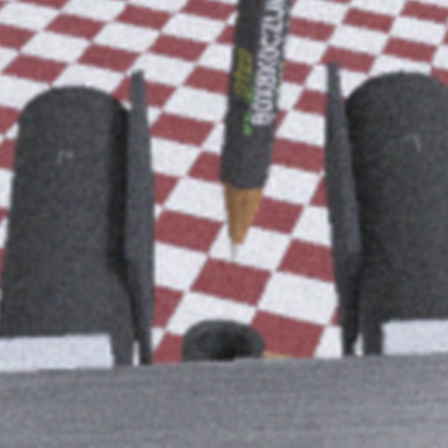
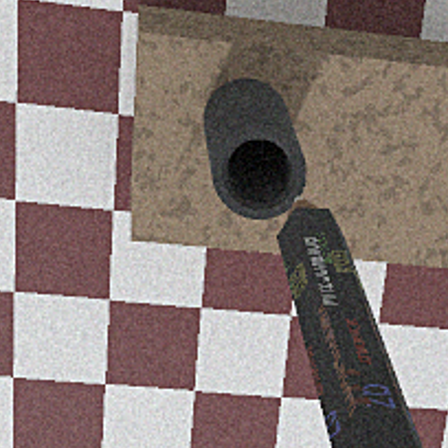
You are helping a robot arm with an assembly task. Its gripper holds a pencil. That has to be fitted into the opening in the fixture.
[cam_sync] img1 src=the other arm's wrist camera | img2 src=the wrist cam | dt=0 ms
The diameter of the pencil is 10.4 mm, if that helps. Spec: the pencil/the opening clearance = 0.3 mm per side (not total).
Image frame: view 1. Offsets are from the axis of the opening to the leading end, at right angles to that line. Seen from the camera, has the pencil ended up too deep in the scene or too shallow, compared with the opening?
Too deep
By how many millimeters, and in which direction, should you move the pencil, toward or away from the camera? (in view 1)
5.2 mm toward the camera
